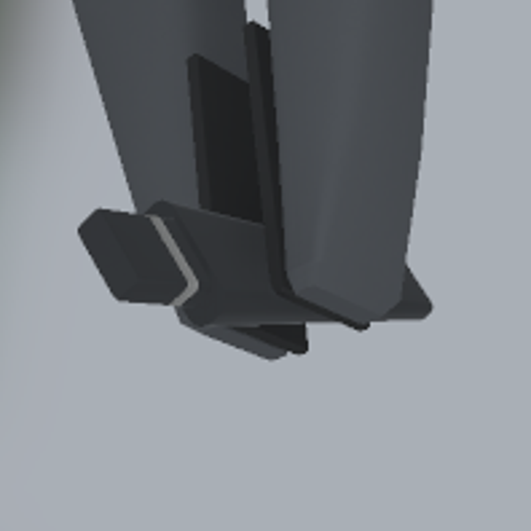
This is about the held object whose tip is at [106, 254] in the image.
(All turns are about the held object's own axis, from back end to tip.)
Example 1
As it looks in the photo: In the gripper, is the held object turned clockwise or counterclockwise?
Counterclockwise
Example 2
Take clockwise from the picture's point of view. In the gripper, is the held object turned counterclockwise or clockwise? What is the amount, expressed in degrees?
18 deg counterclockwise
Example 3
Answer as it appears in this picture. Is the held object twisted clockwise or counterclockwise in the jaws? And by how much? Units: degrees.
18 deg counterclockwise
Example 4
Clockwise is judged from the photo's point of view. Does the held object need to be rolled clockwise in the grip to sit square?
Yes
